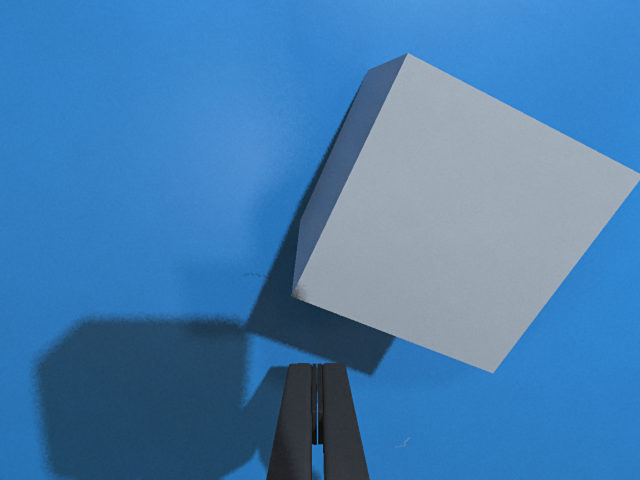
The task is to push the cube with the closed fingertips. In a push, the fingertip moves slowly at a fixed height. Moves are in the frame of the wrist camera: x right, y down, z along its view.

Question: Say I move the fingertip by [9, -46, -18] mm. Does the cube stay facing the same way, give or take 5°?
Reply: No
